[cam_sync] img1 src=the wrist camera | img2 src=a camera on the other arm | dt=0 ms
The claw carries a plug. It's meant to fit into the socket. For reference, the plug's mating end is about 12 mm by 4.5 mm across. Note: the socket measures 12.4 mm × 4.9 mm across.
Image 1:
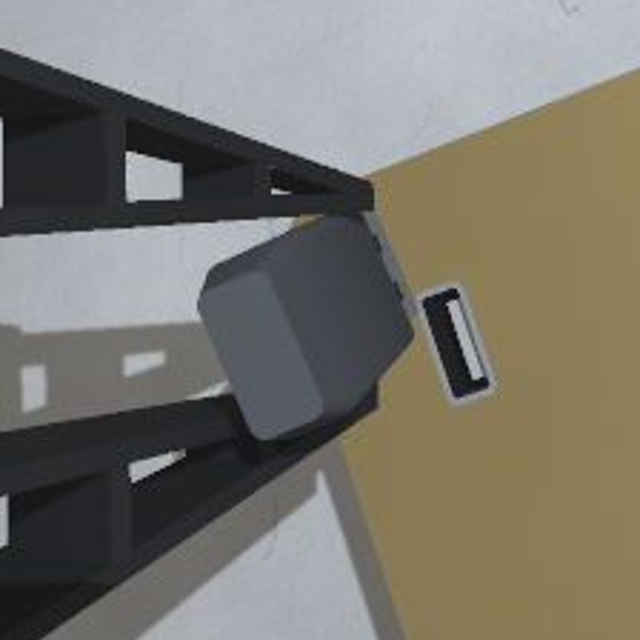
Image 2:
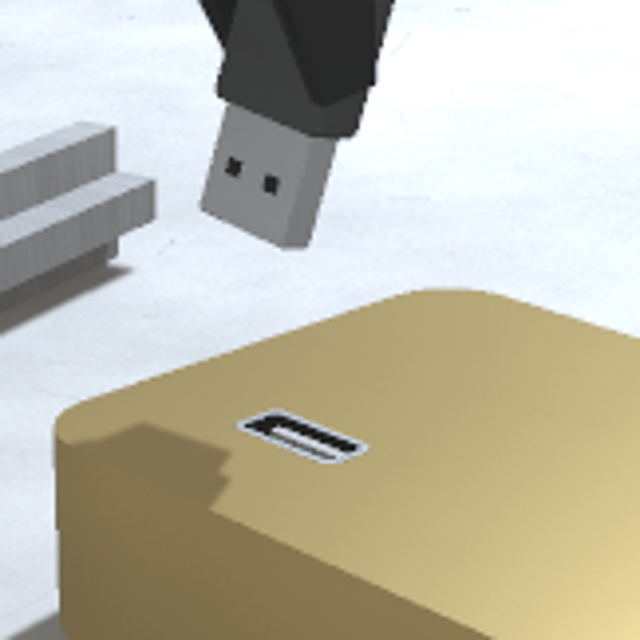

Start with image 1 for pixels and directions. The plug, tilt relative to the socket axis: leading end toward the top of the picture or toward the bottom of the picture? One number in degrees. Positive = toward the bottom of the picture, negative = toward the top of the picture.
-6
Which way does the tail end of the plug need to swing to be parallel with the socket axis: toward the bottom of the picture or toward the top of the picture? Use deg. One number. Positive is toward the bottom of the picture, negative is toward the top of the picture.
-6
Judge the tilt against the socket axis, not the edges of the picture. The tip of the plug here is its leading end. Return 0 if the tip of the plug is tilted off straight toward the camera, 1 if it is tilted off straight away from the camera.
1
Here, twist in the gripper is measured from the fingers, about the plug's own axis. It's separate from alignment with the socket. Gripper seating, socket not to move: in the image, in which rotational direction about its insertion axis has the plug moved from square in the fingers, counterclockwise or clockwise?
Counterclockwise
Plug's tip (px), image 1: (378, 268)
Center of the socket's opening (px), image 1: (455, 343)
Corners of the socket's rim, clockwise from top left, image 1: (420, 299), (456, 286), (490, 387), (454, 399)
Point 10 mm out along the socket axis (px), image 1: (419, 357)
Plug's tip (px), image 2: (252, 229)
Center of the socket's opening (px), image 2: (301, 436)
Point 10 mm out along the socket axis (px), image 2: (302, 344)
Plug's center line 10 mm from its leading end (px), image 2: (278, 136)
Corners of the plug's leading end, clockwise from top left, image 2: (196, 209), (226, 209), (309, 249), (280, 249)
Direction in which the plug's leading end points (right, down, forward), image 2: [-0.24, 0.94, 0.25]
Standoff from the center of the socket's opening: 1.88 cm
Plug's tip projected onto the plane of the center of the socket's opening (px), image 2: (253, 399)
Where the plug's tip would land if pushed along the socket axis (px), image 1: (450, 250)
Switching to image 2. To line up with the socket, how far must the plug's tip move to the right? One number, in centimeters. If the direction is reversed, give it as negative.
0.50
